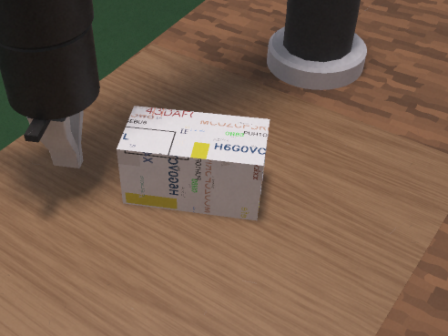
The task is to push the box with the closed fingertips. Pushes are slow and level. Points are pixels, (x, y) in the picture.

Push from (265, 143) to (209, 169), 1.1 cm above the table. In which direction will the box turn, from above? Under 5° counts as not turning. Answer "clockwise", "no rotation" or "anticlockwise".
clockwise
